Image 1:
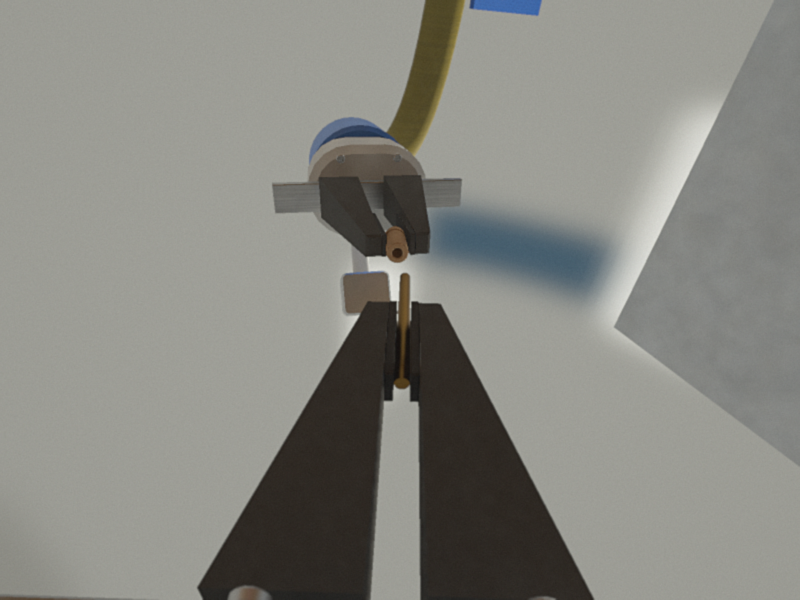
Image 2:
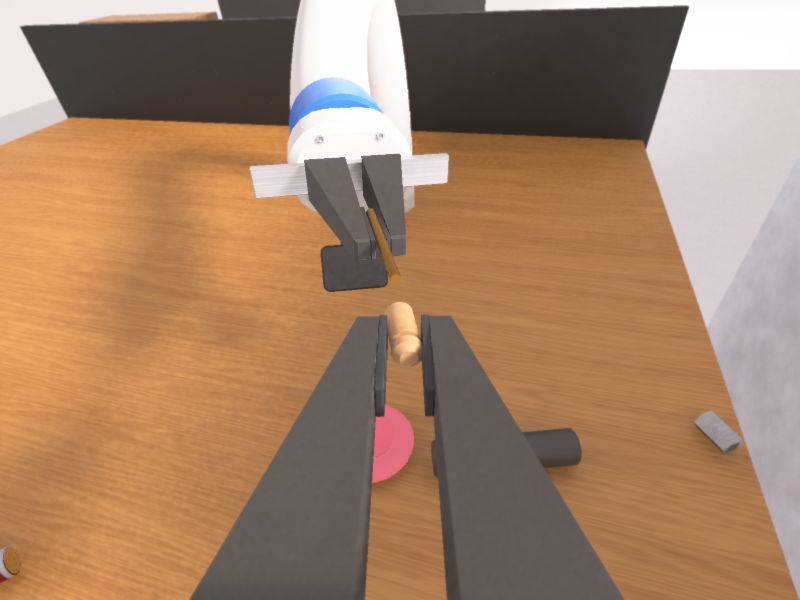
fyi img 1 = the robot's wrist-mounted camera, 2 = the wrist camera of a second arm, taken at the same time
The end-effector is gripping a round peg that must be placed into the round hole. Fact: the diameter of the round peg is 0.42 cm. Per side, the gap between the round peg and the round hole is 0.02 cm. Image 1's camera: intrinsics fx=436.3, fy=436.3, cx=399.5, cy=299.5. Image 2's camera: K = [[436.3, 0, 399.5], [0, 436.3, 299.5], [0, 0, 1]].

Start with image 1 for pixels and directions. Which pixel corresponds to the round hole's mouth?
[397, 253]
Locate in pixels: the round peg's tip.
[404, 277]
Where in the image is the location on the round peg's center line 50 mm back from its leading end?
[402, 364]
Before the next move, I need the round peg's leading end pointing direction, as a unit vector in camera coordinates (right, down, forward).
[0.02, -0.54, 0.84]
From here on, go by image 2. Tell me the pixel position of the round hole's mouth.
[398, 313]
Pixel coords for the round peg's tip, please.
[395, 279]
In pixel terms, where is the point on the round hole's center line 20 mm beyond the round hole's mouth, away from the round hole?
[391, 284]
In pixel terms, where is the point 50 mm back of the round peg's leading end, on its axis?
[373, 220]
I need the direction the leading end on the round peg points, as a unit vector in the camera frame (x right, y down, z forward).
[0.22, 0.58, -0.79]
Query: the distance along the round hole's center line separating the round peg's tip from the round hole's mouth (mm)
20.4 mm
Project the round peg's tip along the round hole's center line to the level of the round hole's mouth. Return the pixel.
[403, 308]
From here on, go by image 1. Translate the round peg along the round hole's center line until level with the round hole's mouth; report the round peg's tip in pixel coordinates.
[401, 257]
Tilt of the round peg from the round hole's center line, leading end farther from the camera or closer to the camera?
Closer
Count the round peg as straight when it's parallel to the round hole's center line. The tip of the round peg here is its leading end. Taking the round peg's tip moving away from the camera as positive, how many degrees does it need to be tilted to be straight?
4°
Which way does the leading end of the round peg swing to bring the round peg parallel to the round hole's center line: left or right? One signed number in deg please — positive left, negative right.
6
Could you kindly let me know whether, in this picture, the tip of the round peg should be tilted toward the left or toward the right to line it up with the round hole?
The tip should be tilted toward the left.
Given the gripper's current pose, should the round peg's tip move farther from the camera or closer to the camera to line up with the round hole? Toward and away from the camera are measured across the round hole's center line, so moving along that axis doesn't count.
Closer
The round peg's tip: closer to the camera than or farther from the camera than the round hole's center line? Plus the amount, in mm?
Farther, 2.1 mm
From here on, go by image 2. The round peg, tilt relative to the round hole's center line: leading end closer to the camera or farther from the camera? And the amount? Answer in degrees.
Farther, 6 deg
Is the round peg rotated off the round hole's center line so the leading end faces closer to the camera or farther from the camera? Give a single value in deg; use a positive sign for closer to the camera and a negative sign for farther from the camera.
-6
